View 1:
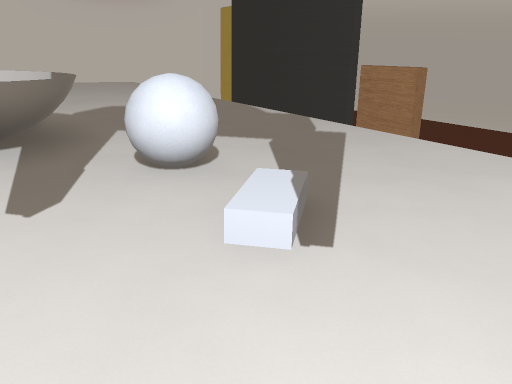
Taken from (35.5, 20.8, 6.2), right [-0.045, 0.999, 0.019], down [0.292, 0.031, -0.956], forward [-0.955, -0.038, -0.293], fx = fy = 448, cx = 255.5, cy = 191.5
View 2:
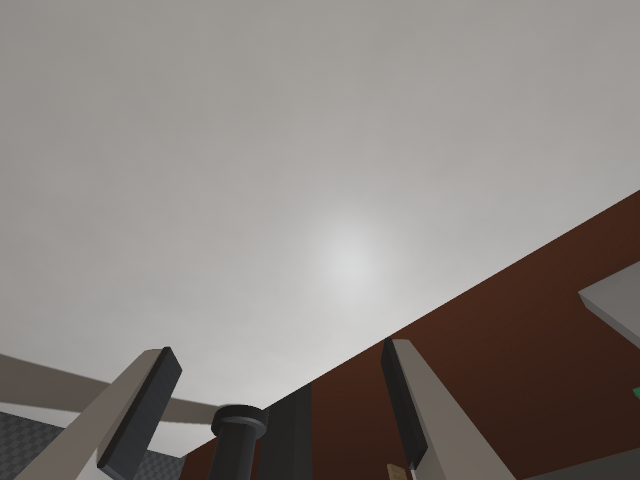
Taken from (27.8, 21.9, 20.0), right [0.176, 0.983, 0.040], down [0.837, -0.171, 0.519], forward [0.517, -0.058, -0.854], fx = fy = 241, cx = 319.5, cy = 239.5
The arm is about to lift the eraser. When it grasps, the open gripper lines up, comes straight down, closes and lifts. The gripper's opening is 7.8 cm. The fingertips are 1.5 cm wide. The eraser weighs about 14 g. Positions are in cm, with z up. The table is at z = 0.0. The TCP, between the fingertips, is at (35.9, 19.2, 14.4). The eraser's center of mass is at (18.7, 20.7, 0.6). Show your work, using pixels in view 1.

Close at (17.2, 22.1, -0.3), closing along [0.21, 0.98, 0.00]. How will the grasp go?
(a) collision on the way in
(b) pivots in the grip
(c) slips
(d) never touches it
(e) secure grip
Open fingertips: (217, 204) and (397, 223)
Their height above the table: -0.3 cm
Way in: a finger hits the table at (398, 211).
Answer: a
